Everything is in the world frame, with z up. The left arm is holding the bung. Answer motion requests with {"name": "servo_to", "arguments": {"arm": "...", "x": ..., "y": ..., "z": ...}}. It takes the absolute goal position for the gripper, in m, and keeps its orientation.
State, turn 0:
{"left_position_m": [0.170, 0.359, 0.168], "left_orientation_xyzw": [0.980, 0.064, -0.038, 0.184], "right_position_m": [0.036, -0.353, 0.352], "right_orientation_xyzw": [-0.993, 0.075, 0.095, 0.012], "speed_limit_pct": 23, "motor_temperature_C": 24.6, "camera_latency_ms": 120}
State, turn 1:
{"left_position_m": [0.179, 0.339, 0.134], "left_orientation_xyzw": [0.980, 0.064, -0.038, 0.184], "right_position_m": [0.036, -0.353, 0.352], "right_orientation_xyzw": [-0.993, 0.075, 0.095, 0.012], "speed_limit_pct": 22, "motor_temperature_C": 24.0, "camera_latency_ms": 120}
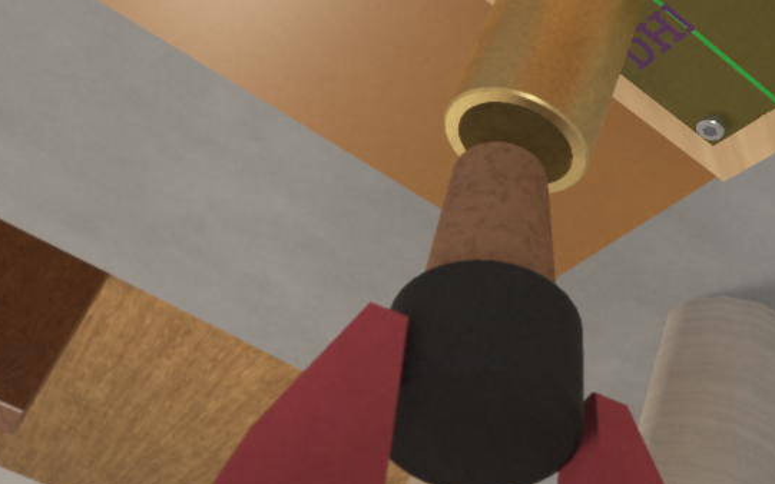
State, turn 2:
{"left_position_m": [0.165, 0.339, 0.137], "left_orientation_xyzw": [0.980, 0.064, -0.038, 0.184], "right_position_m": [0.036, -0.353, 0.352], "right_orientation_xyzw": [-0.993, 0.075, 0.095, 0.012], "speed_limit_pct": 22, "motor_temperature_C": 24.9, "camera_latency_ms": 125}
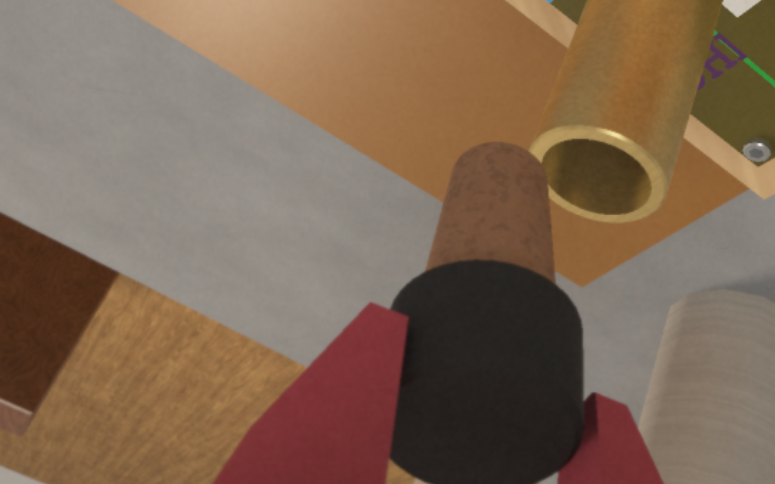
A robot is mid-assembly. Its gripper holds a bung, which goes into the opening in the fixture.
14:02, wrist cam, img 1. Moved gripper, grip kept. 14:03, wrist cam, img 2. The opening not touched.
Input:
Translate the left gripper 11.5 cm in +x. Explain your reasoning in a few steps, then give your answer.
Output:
Now at [0.165, 0.339, 0.137]
Move by [0.115, 0.000, 0.000]
x: 0.165 + 0.115 = 0.280
y: 0.339 + 0.000 = 0.339
z: 0.137 + 0.000 = 0.137
Answer: {"name": "servo_to", "arguments": {"arm": "left", "x": 0.280, "y": 0.339, "z": 0.137}}
